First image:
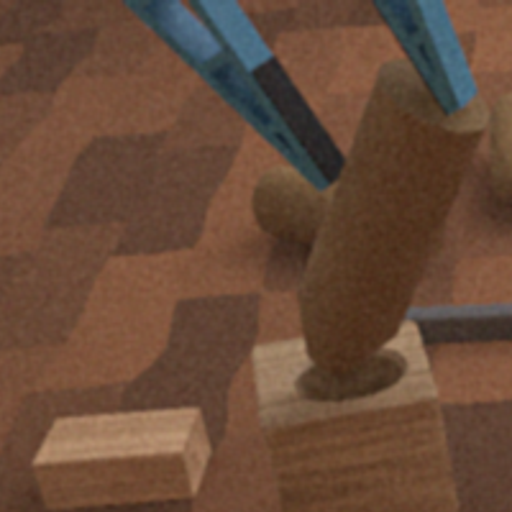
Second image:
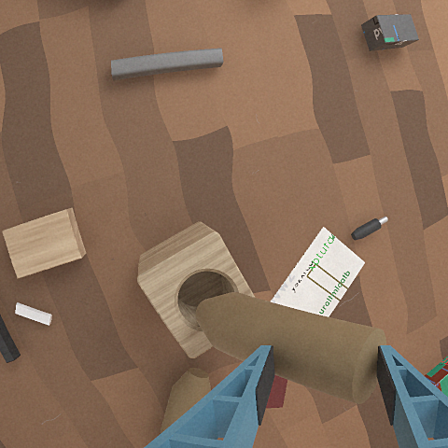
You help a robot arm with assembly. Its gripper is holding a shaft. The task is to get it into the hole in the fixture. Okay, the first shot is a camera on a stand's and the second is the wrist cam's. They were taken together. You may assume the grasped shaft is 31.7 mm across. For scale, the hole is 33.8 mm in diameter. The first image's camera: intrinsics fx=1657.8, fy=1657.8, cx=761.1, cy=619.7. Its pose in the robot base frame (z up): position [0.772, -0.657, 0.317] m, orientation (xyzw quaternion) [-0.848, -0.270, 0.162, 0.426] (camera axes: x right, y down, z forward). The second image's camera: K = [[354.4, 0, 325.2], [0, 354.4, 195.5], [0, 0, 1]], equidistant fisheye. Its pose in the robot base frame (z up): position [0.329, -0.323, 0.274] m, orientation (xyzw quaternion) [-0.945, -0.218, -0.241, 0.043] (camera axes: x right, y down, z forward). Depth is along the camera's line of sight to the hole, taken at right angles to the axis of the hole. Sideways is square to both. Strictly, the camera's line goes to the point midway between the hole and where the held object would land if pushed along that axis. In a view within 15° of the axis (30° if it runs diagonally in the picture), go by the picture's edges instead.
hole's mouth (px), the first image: [347, 372]
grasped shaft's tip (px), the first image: [330, 355]
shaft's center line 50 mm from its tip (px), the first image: [381, 227]
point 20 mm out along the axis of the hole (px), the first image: [335, 314]
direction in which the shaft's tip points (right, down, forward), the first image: [-0.46, 0.65, 0.61]
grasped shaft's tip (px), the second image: [206, 312]
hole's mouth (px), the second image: [207, 301]
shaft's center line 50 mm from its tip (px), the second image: [278, 339]
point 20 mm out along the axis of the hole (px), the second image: [214, 312]
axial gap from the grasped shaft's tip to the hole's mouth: 7.8 mm
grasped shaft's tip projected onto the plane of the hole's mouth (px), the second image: [204, 308]
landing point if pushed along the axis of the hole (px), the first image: [335, 378]

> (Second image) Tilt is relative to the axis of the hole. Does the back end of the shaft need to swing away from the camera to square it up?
No

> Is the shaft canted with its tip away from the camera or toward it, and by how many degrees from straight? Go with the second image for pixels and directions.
Tip toward the camera, 14.5°

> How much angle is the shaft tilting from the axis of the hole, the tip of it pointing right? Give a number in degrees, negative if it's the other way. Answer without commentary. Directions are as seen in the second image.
-27.2

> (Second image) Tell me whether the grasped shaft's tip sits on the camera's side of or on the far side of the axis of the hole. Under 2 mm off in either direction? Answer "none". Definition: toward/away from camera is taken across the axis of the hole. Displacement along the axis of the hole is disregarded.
far side

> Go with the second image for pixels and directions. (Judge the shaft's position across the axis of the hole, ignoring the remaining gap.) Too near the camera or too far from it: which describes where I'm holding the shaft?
Too far from it.

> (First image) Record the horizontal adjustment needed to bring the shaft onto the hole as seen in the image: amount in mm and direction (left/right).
3.9 mm right

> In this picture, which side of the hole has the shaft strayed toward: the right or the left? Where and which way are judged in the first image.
It has strayed toward the left.
